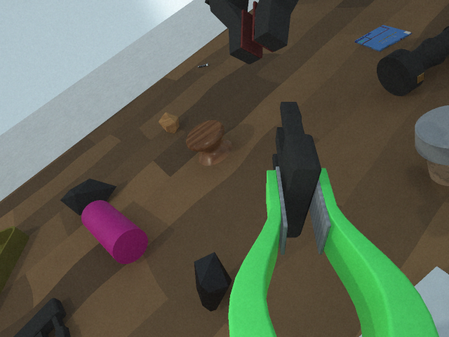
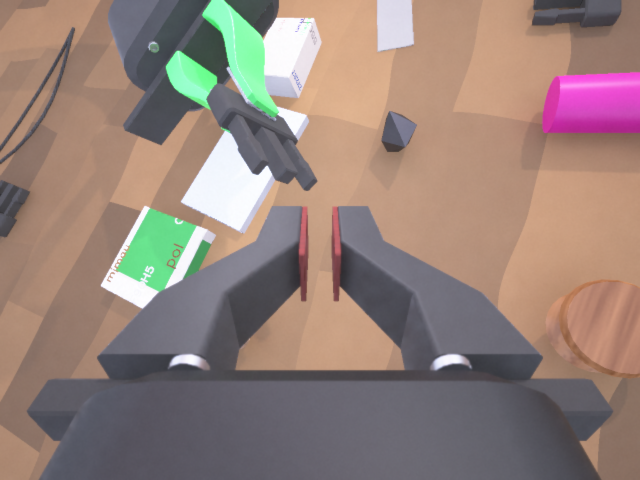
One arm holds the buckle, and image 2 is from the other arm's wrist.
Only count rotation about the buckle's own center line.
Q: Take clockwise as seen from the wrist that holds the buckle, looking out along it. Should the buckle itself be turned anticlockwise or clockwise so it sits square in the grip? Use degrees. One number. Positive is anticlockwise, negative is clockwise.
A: 5
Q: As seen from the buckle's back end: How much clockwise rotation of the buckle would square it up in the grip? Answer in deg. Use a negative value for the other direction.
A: -5
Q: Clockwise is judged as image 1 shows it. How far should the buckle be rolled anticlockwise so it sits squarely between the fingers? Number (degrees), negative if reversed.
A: 5
